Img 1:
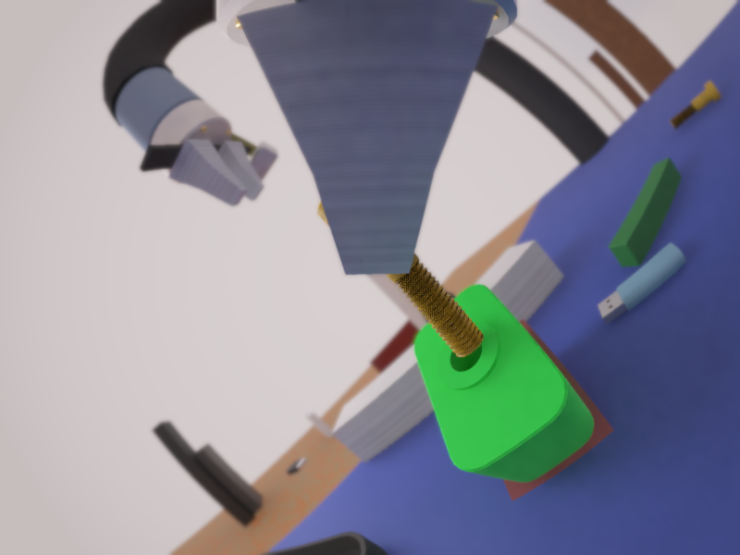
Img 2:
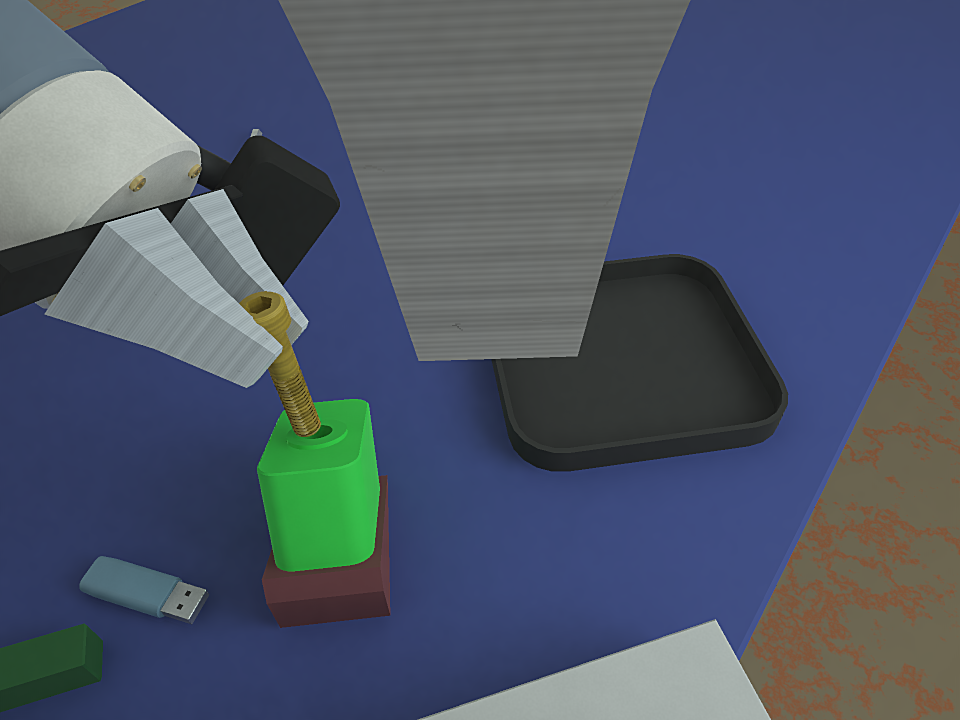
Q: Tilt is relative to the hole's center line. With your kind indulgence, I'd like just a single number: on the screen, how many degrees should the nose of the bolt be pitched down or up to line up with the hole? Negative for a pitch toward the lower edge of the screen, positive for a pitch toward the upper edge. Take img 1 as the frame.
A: +10°
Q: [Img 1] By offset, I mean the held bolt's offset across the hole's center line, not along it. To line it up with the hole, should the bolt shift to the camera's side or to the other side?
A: the other side
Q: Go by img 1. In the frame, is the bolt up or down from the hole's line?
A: It's up from the line in the frame.
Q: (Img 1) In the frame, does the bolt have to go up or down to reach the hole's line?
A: It has to go down in the frame.
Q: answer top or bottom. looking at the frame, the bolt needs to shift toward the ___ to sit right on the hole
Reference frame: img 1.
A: bottom
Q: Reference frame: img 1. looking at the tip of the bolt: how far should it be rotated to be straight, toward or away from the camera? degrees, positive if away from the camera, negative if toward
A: +21°
